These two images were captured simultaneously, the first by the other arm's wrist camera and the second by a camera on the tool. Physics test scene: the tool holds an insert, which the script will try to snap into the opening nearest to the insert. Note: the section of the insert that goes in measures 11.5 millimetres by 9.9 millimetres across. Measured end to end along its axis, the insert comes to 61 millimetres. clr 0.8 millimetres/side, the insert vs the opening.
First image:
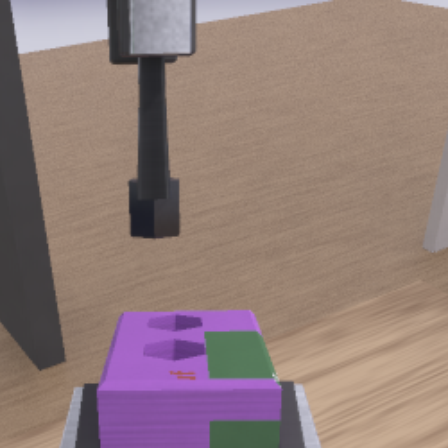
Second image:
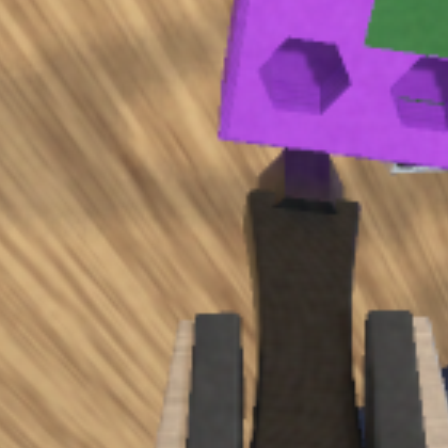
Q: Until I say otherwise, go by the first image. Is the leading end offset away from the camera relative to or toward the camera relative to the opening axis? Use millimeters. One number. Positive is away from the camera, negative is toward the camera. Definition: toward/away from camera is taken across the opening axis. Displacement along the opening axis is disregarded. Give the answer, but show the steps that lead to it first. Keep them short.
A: The first image: leading end at [155, 234], opening at [175, 322]
The second image: leading end at [300, 180], opening at [304, 77]
Let g be the gap along the axis, d the offset away from the first image's camera, and s the offset to the right in the first image
s ≈ -3.8 mm
In the first image it looks 17.9 mm out along the axis: 0.96 g + 0.27 d = 17.9
In the second image it looks -0.8 mm across the axis (right is positive): -0.98 d + 0.17 s = -0.8
Solving: g = 18.6 mm, d = 0.2 mm
Final answer: 0.2

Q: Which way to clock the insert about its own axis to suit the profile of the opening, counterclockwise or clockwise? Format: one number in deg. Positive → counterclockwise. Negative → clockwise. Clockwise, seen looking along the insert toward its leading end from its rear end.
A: -1

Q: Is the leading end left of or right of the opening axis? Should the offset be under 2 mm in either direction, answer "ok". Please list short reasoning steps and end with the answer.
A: Leading end at [155, 234], opening at [175, 322]
Gap along the axis ≈ 18.6 mm
Pushed straight in, it lands at [157, 322]
Its miss has a component of 17.6 px left
Scale that way ≈ 4.65 px/mm
Offset = 17.6 / 4.65 = 3.8 mm
Final answer: left
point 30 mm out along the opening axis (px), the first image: [172, 175]
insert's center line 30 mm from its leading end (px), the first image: [152, 70]
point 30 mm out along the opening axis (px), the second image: [307, 211]
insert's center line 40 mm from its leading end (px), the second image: [304, 401]
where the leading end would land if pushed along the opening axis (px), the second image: [299, 100]

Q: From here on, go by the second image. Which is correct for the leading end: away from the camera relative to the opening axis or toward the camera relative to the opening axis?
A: away

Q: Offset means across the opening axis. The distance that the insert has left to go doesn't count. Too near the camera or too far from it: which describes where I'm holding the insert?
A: Too far from it.
